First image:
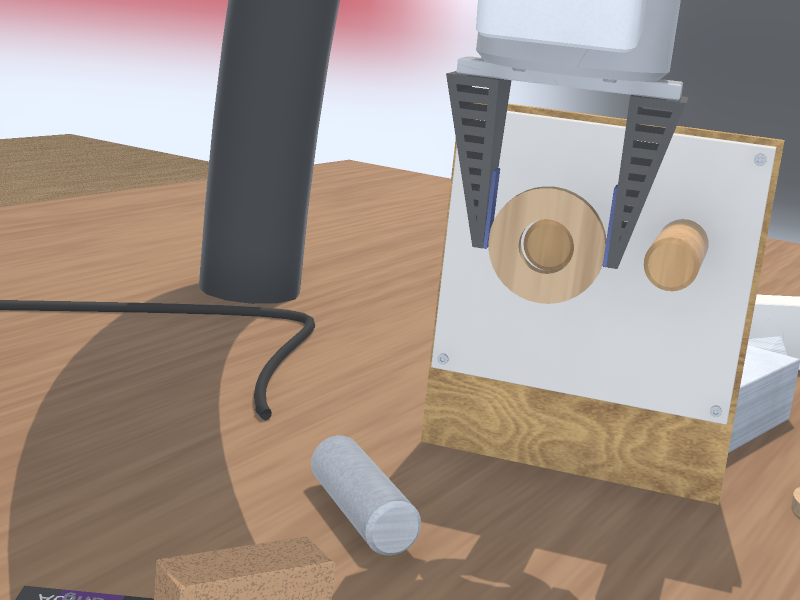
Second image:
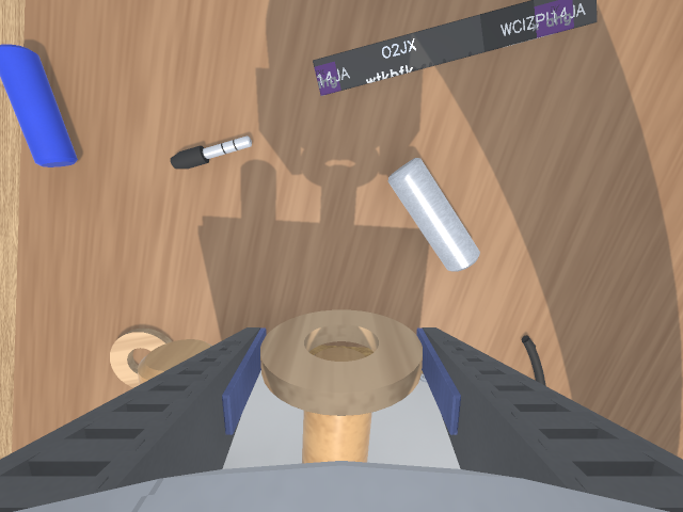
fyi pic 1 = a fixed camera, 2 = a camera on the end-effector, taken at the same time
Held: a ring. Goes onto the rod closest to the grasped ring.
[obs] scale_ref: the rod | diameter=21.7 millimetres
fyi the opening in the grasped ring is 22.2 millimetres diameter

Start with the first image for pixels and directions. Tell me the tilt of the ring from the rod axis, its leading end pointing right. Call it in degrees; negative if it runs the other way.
-3
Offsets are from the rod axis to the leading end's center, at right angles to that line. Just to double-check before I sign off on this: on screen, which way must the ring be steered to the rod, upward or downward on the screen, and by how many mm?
Downward, 1.0 mm
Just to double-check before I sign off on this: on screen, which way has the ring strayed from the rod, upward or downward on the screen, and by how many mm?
Upward, 1.0 mm
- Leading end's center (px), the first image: (548, 243)
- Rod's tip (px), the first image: (548, 245)
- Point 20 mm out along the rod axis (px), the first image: (538, 254)
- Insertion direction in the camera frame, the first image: [0.30, -0.21, 0.93]
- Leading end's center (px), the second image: (341, 359)
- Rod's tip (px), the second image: (340, 362)
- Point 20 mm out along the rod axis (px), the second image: (345, 301)
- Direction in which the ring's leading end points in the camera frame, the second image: [0.00, 0.98, 0.22]
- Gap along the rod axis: 1.5 mm
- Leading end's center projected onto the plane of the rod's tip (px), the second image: (341, 364)
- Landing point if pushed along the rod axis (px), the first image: (548, 243)
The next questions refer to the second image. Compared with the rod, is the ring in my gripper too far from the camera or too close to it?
It's too close to the camera.
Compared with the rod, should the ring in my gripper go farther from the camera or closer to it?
It should go farther from the camera.
